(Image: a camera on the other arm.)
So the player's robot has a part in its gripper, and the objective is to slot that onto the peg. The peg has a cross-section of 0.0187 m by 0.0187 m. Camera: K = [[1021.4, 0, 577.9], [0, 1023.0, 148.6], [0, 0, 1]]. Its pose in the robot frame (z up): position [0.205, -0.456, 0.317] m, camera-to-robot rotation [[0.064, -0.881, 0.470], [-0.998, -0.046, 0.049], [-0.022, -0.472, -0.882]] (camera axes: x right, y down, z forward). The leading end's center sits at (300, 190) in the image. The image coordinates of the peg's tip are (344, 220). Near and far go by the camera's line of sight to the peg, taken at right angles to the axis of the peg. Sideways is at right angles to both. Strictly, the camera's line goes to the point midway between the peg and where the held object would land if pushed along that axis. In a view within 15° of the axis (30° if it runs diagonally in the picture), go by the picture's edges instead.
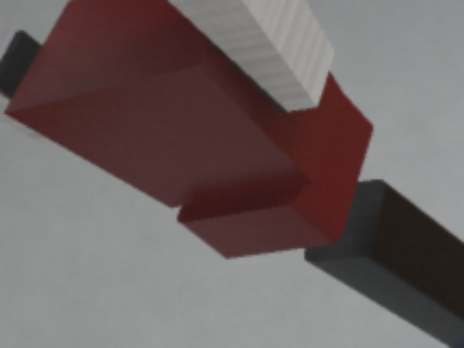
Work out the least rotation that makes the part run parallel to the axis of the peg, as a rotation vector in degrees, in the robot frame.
[0, -8, 3]
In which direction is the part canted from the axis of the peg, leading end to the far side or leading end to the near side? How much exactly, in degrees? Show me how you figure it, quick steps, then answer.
If it were straight, the part would be seen about 48° from end-on
It's seen about 53° from end-on
Its back end leans 53 - 48 = 5° to the far side, so its leading end points to the near side
Final answer: near side, 5°
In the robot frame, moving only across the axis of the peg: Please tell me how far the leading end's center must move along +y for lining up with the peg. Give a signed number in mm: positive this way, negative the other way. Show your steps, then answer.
Move toward the bottom of the picture ≈ -0.1 mm, along [-0.84, 0.51, -0.21]
Move to the far side ≈ 5.7 mm, along [0.55, 0.77, -0.34]
y: -0.1 × 0.51 + 5.7 × 0.77 = 4.3 mm
Final answer: 4.3
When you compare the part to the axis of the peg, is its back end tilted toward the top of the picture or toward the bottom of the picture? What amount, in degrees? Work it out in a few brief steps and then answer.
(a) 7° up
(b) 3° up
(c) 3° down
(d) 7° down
Leading end at (300, 190)
30 mm back along its center line: (201, 99)
If it were straight, that would be at (194, 118)
The difference has a component of 20.2 px toward the top of the picture
At about 5.66 px/mm, that's 20.2 / 5.66 = 3.6 mm
Its back end leans asin(3.6 / 30) = 7° that way, so its leading end points toward the bottom of the picture
Final answer: a
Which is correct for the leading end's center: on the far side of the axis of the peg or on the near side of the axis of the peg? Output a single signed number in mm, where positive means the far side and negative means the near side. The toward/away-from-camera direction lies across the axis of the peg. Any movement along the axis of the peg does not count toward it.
-5.7
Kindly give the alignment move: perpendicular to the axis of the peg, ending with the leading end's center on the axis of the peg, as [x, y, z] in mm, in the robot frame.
[3.2, 4.3, -1.9]
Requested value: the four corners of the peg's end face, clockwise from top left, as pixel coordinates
(319, 186), (387, 177), (371, 256), (301, 263)
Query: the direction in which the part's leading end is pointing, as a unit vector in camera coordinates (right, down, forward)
[0.40, 0.58, 0.71]
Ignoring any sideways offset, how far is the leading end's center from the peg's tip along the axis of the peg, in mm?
20.6 mm
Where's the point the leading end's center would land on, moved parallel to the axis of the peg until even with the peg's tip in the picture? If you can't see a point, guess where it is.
(359, 231)
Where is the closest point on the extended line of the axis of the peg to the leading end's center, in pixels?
(284, 179)
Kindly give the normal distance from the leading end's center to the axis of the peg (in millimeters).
5.7 mm
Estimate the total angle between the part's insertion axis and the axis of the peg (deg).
8°
